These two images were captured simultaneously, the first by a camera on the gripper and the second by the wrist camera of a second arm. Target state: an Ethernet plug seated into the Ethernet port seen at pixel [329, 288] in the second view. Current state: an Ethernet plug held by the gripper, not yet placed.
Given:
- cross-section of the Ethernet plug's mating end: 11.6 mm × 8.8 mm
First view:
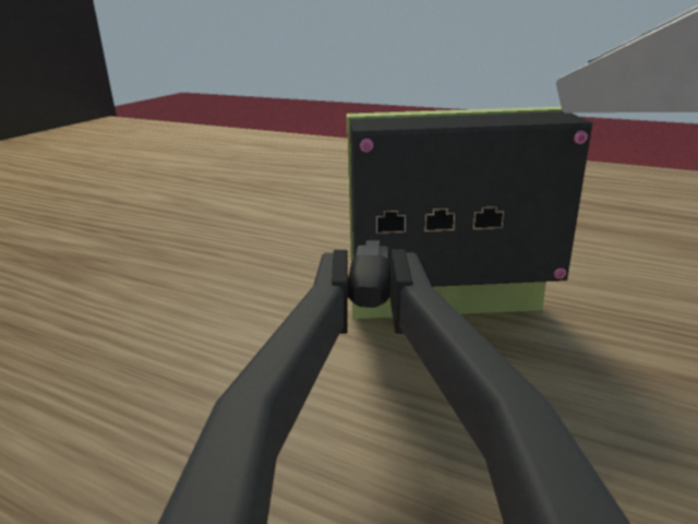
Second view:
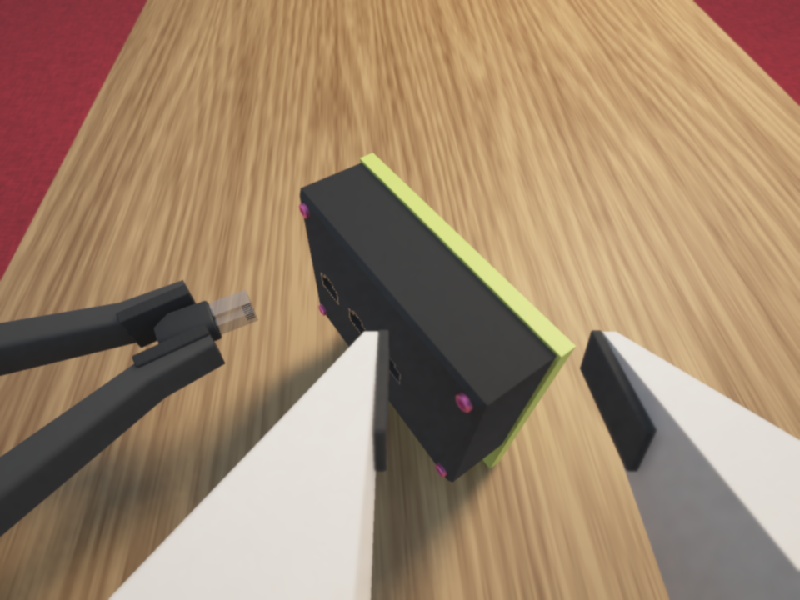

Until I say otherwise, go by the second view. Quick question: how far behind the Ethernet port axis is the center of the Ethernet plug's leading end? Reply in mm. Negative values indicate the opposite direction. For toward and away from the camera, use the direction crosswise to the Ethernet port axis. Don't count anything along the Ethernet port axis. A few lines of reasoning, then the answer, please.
The second view: tip at (252, 304), Ethernet port at (329, 288)
The first view: tip at (372, 253), Ethernet port at (390, 224)
Let g be the gap along the axis, d the offset away from the second view's camera, and s the offset downward in the second view
s ≈ -8.2 mm
In the second view it looks 30.3 mm out along the axis: 0.97 g + 0.24 d + 0.01 s = 30.3
In the first view it looks -10.1 mm across the axis (right is positive): -0.8 d + 0.6 s = -10.1
Solving: g = 29.7 mm, d = 6.5 mm
=> 6.5

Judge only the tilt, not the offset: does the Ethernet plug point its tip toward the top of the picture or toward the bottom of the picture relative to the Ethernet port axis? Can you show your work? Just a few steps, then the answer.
Tip at (252, 304)
30 mm back along its center line: (175, 333)
If it were straight, that would be at (178, 341)
The difference has a component of 8.5 px toward the top of the picture
At about 2.68 px/mm, that's 8.5 / 2.68 = 3.2 mm
Its rear end leans asin(3.2 / 30) = 6° that way, so its tip points toward the bottom of the picture
=> down

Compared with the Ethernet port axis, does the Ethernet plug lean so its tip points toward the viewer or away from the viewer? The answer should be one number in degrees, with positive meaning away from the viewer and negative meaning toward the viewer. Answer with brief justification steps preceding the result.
If it were straight, the Ethernet plug would be seen about 85° from end-on
It's seen about 90° from end-on
Its rear end leans 90 - 85 = 5° away from the viewer, so its tip points toward the viewer
=> -5

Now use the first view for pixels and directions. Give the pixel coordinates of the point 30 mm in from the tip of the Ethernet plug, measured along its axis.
(368, 289)

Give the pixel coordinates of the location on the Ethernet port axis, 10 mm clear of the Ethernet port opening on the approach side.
(393, 232)

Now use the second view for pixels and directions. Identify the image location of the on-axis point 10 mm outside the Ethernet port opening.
(308, 299)

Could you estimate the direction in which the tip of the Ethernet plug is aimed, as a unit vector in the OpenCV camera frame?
[0.89, -0.36, 0.29]

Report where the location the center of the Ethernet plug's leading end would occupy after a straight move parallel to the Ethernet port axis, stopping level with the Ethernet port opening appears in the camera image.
(317, 272)

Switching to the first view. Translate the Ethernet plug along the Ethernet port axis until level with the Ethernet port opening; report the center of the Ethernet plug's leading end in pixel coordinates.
(367, 225)
